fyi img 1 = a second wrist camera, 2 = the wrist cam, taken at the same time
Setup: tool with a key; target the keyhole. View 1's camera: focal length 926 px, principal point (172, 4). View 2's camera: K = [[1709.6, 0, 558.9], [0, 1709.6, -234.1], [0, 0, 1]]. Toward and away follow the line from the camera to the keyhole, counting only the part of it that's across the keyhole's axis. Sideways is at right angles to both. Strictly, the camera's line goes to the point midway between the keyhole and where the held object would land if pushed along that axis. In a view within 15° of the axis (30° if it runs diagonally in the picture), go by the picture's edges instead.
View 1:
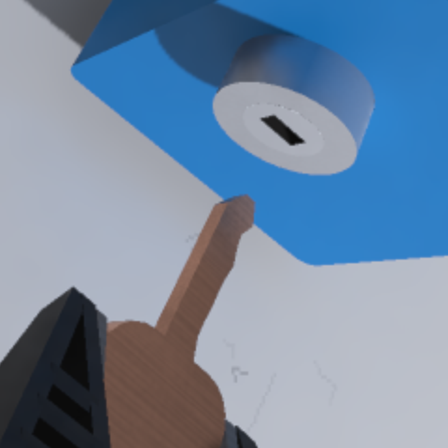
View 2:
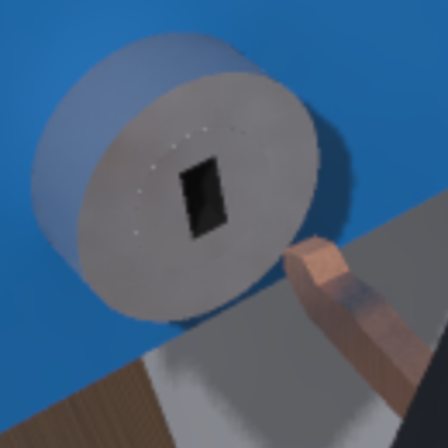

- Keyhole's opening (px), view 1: (282, 130)
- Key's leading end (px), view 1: (244, 199)
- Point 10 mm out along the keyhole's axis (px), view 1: (257, 189)
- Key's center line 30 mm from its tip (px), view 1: (147, 405)
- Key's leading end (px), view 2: (299, 252)
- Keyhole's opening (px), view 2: (203, 197)
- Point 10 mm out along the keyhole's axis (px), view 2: (266, 255)
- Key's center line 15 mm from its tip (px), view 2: (406, 366)
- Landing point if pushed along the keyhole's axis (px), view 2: (226, 187)
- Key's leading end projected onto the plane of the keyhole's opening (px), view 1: (272, 132)

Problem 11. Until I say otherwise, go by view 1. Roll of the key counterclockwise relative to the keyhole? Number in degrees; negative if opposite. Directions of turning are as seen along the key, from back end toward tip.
-3.3

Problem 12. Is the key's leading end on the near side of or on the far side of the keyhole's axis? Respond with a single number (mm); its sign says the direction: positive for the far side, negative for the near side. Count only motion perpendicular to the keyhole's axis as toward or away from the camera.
1.7

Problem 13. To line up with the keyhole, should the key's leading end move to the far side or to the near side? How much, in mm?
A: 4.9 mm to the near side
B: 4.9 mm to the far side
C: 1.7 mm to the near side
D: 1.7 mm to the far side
C

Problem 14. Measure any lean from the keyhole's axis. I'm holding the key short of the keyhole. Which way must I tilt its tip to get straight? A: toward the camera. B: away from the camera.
A

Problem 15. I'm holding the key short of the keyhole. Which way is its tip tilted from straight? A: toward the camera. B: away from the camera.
B

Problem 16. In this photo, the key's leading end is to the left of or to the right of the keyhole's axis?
Left

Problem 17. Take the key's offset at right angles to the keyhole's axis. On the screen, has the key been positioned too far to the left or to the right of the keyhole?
It has been positioned too far to the left.

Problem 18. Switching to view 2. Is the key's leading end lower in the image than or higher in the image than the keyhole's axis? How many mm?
Higher, 1.8 mm

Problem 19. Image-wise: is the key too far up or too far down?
Too far up

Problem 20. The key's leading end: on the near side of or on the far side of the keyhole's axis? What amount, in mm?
Far side, 1.1 mm

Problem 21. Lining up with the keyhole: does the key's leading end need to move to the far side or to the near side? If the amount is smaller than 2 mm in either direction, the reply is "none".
none
